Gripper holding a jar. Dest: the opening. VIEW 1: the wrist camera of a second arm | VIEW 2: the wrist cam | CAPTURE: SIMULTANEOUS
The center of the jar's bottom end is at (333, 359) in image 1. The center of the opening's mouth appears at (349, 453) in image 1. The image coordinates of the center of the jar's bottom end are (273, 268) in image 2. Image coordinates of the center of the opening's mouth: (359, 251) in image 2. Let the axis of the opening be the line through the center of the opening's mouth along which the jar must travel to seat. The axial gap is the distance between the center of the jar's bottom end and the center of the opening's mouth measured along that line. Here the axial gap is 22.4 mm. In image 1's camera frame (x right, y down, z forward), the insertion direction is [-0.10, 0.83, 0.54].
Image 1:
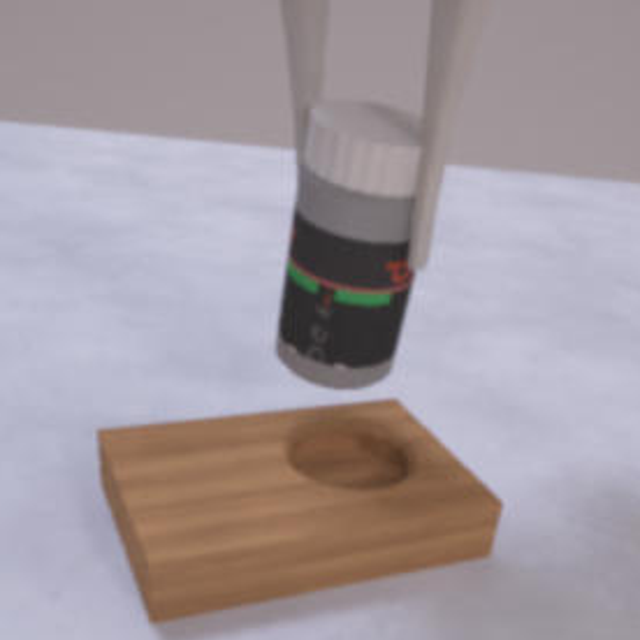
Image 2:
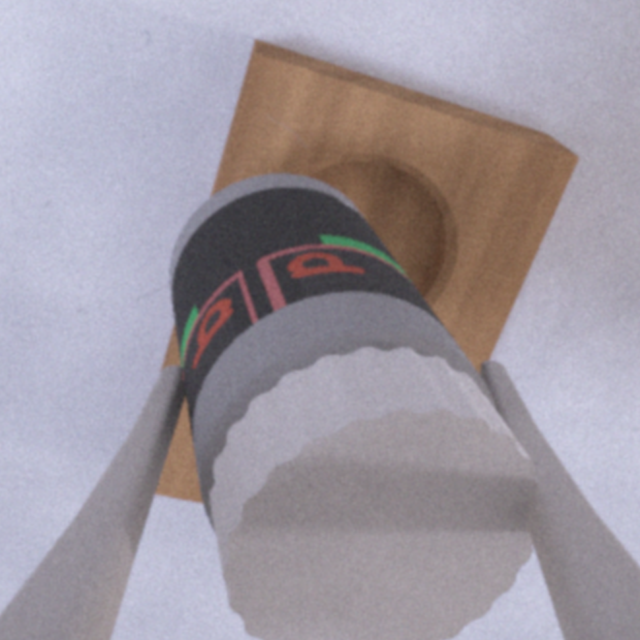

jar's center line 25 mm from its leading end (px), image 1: (347, 286)
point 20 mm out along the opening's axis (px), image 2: (372, 291)
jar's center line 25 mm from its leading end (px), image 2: (301, 336)
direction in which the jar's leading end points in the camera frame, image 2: [-0.25, -0.43, 0.87]
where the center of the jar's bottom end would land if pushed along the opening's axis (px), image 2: (269, 225)
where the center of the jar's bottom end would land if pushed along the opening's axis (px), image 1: (326, 423)
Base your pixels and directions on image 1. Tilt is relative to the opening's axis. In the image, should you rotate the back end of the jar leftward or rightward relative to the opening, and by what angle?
Leftward, 4°
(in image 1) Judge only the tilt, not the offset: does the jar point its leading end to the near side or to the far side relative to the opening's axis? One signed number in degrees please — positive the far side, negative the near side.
7
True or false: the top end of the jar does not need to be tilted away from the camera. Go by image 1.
False
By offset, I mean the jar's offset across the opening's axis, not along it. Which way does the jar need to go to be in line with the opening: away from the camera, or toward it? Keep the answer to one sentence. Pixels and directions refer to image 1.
It needs to go toward the camera.
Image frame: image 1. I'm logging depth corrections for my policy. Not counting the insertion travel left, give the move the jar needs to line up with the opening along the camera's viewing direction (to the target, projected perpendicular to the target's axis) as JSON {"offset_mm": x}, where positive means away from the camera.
{"offset_mm": -17}
